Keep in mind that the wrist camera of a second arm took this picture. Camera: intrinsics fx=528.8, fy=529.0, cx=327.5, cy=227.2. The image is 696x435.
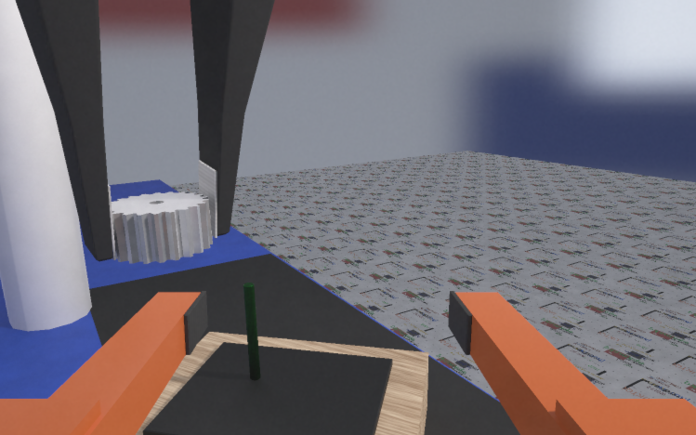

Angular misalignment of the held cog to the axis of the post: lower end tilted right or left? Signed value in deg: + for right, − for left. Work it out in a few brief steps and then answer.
Lower end at (161, 247)
20 mm back along its center line: (157, 205)
If it were straight, that would be at (157, 205)
The difference has a component of 0.0 px left
At about 2.28 px/mm, that's 0.0 / 2.28 = 0.0 mm
Its upper end leans asin(0.0 / 20) = 0° that way
So: 0
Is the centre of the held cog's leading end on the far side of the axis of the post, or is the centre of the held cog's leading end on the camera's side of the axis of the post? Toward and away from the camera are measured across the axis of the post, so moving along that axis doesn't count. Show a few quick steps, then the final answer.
Lower end at (161, 247), post at (248, 284)
Gap along the axis ≈ 30.5 mm
Pushed straight on, it lands at (168, 307)
Its miss has a component of 13.2 px towards the camera
Scale that way ≈ 0.74 px/mm
Offset = 13.2 / 0.74 = 17.8 mm
So: camera's side
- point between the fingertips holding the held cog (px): (161, 241)
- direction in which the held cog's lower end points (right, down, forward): [0.03, 0.96, 0.27]
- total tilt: 0 deg
